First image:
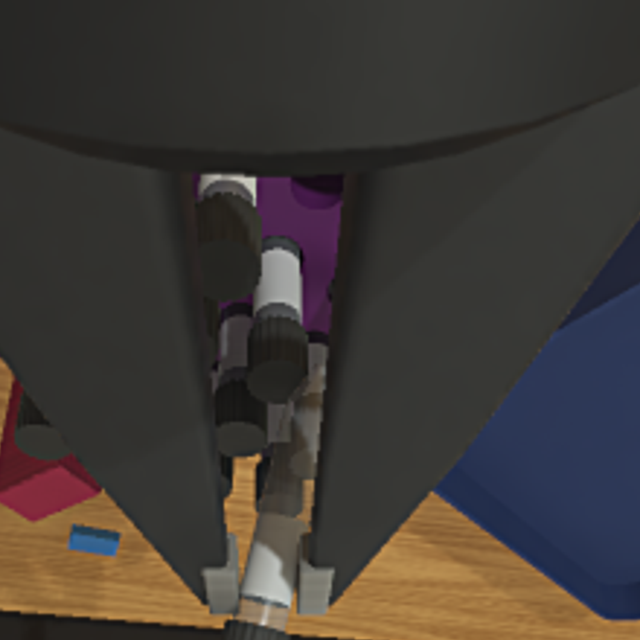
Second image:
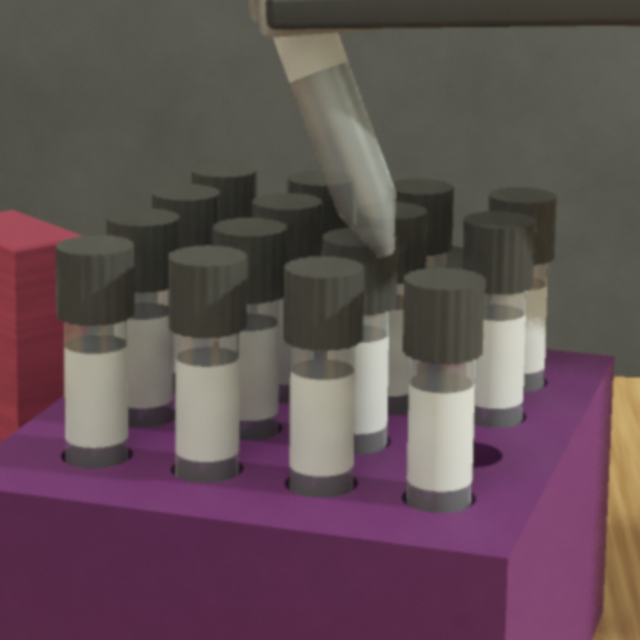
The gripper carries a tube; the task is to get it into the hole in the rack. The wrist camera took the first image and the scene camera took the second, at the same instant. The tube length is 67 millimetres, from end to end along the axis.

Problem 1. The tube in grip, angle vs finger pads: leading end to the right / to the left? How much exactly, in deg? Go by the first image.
right, 13°
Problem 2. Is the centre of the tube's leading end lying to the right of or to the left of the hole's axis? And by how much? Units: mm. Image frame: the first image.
left, 1.5 mm
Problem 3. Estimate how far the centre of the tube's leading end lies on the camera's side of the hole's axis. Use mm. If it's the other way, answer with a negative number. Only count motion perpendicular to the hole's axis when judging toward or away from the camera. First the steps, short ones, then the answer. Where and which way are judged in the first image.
The first image: leading end at [320, 368], hole at [319, 182]
The second image: leading end at [386, 255], hole at [467, 454]
Let g be the gap along the axis, d the offset away from the first image's camera, and s the offset to the right in the first image
s ≈ -1.5 mm
In the first image it looks 32.8 mm out along the axis: 0.56 g + 0.83 d + 0.01 s = 32.8
In the second image it looks 32.7 mm out along the axis: 0.93 g - 0.11 d - 0.35 s = 32.7
Solving: g = 36.4 mm, d = 15.0 mm
Answer: -15.0
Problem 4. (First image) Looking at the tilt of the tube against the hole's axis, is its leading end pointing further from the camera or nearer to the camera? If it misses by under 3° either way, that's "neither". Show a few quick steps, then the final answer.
If it were straight, the tube would be seen about 46° from end-on
It's seen about 65° from end-on
Its rear end leans 65 - 46 = 19° further from the camera, so its leading end points nearer to the camera
Answer: nearer
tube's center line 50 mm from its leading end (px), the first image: [263, 603]
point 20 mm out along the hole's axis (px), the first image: [322, 248]
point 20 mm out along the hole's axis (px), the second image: [470, 344]
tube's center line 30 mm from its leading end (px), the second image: [325, 89]
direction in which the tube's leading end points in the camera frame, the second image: [0.34, 0.94, 0.01]
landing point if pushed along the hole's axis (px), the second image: [381, 458]
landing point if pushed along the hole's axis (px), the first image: [315, 247]
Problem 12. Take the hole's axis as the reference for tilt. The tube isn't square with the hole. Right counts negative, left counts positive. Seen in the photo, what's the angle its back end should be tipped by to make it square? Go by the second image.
-22°
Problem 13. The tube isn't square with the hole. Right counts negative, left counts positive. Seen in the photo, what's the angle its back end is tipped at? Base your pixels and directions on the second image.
22°
